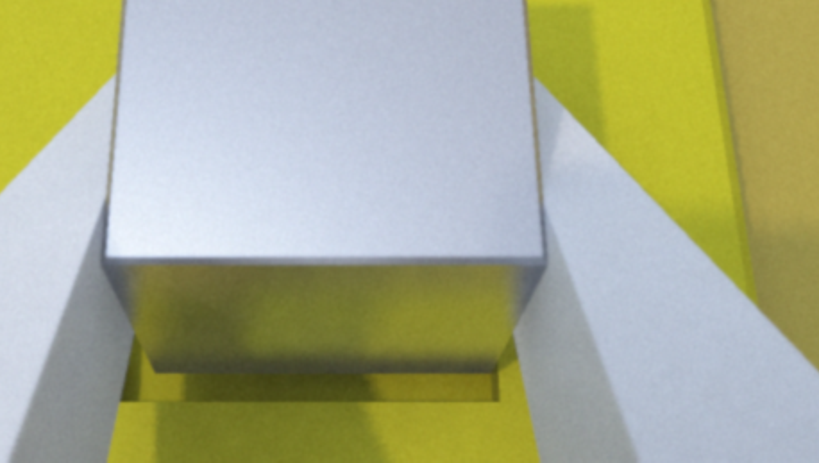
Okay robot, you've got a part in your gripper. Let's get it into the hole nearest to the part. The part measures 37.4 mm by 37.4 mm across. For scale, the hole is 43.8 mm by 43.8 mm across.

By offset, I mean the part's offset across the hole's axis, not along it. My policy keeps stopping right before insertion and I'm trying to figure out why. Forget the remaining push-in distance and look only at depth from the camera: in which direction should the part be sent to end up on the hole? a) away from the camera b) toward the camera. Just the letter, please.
a
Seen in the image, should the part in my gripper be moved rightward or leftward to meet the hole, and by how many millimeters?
Leftward, 1.9 mm
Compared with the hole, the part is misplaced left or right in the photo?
Right
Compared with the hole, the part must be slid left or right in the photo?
Left
